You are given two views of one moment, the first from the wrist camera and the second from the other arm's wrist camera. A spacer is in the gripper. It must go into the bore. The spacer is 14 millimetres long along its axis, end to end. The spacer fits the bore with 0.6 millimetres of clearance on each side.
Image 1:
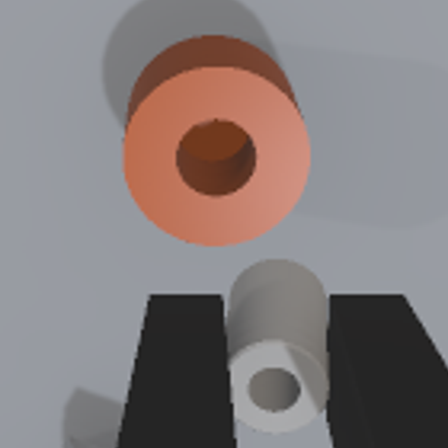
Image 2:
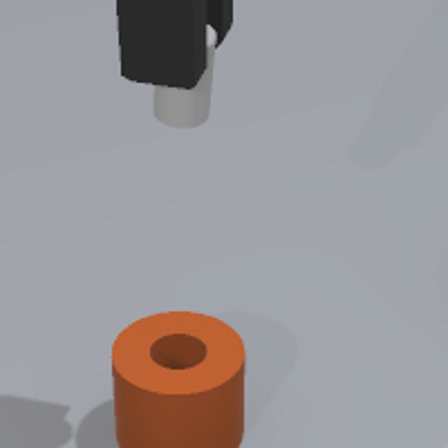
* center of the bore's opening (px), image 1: (216, 158)
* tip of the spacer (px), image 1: (277, 302)
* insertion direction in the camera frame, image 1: [0.00, -0.27, 0.96]
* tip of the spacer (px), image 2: (181, 111)
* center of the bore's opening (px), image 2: (178, 351)
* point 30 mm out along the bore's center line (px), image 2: (175, 204)
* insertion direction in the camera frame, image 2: [-0.03, 0.79, 0.62]
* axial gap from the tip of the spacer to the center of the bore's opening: 44.5 mm
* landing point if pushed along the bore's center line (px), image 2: (184, 337)
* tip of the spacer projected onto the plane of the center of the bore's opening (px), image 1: (250, 157)
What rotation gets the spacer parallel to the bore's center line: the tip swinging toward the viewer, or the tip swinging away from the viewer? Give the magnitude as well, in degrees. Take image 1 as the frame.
away, 5.2°
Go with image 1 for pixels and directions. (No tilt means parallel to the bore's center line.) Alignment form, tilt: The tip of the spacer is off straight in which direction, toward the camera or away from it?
The tip is off straight by 5.2° toward the camera.
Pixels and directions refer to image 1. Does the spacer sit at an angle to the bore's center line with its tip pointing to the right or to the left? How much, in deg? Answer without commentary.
right, 6.2°
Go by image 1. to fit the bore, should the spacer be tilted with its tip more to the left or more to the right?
left
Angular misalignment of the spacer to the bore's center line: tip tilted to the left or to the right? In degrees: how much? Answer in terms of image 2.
left, 4.2°
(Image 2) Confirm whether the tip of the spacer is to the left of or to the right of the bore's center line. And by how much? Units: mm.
right, 1.1 mm
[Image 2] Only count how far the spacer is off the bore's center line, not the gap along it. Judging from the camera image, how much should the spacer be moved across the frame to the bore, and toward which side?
1.1 mm toward the left
